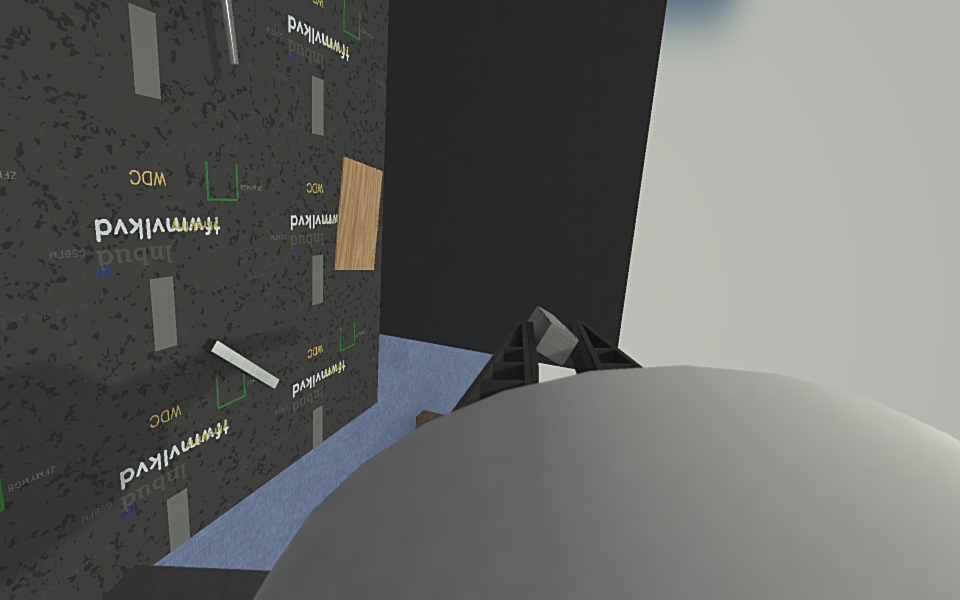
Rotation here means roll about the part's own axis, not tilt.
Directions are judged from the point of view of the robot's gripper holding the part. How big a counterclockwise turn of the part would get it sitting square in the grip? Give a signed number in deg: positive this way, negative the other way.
31
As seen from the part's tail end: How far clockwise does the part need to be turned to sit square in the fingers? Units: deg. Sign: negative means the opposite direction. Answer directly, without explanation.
-31
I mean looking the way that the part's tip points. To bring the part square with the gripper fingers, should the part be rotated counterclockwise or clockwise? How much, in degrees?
counterclockwise, 31°
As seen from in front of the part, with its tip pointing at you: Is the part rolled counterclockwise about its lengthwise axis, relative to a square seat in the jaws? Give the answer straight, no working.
yes
